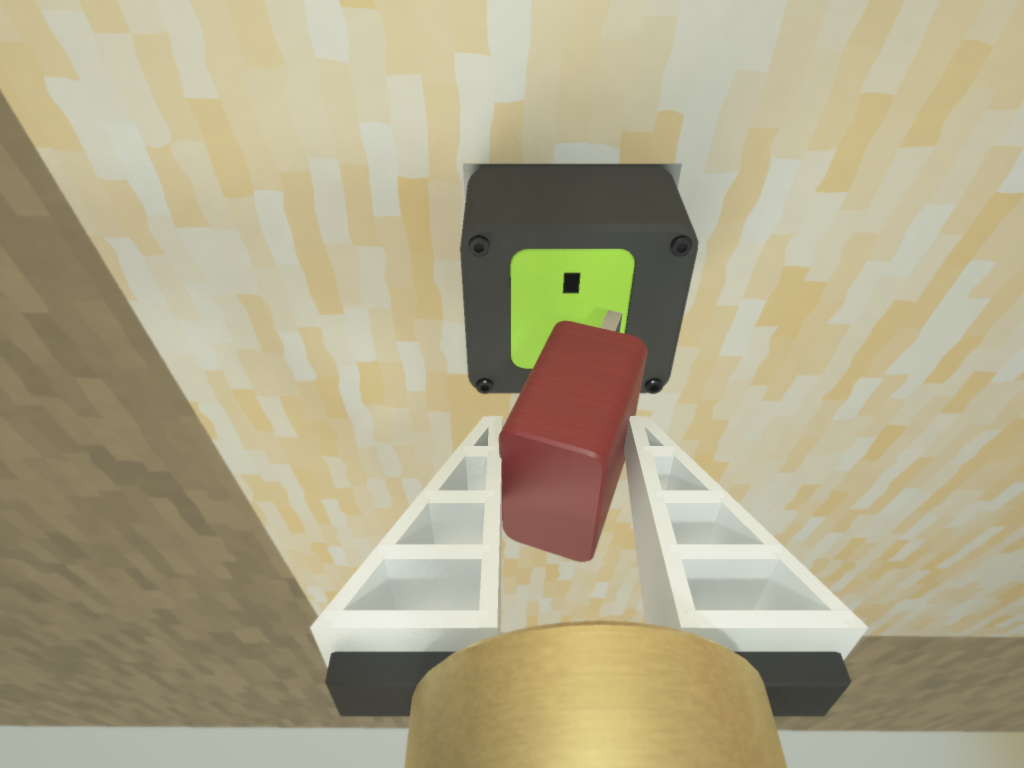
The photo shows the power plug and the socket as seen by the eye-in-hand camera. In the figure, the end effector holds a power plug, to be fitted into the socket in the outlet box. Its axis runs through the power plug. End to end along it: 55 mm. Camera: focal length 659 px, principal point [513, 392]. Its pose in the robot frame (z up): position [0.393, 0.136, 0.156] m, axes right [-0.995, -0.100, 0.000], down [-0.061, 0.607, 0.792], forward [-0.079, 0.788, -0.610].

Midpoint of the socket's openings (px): [569, 314]
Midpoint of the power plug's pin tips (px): [610, 349]
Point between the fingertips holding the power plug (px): [564, 431]
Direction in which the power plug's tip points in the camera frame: [0.35, -0.68, 0.64]
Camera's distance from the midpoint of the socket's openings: 19.9 cm
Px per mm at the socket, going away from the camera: 2.7
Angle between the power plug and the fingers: 21°
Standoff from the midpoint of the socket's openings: 16 mm
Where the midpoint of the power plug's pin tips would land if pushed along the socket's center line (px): [605, 316]
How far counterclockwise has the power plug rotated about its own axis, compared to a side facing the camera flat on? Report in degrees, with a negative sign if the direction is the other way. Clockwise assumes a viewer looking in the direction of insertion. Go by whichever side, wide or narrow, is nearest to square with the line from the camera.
11
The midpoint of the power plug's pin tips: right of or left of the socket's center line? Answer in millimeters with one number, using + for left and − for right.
-10
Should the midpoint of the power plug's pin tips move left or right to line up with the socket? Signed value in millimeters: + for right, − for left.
-10
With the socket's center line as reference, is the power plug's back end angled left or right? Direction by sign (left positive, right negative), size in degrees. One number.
21
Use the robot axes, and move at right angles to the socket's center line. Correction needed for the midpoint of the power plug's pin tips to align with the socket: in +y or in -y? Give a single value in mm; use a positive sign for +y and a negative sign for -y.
0
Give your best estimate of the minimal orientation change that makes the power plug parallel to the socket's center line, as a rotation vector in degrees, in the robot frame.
[6, -20, -3]
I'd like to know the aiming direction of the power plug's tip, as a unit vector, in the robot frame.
[-0.36, 0.05, -0.93]
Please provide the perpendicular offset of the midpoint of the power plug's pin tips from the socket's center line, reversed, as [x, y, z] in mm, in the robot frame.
[10.8, 0.3, -0.1]
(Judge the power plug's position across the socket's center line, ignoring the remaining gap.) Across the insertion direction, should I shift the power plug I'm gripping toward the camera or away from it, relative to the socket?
I should shift it toward the camera.
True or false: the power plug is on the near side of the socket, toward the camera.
False
